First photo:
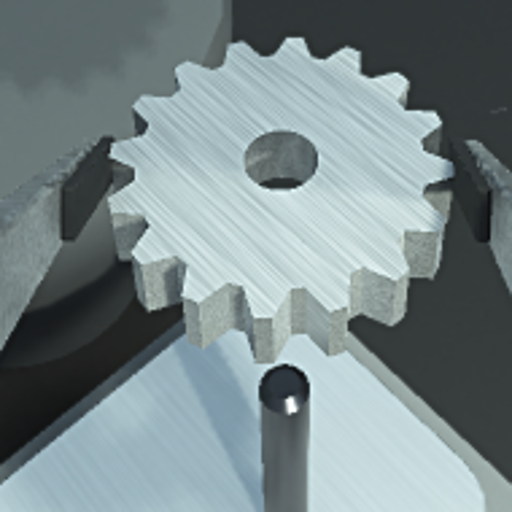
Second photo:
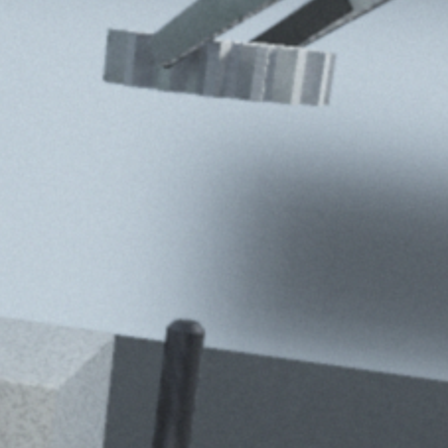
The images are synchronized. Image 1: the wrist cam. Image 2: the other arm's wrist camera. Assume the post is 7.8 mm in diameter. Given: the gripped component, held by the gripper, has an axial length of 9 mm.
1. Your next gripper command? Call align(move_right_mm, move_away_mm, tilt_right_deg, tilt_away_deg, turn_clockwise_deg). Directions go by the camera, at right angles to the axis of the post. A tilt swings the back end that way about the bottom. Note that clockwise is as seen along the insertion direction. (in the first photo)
align(0.0, -0.2, 0, 0, 0)
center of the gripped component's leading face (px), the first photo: x=281, y=206
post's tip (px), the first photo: x=284, y=383
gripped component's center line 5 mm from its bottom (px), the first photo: x=281, y=181
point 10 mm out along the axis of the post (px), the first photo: x=283, y=347
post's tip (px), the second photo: x=187, y=321
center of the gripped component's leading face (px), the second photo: x=215, y=92
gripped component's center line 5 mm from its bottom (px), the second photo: x=218, y=64
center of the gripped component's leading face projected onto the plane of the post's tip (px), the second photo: x=185, y=321
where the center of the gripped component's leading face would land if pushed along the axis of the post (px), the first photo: x=284, y=382
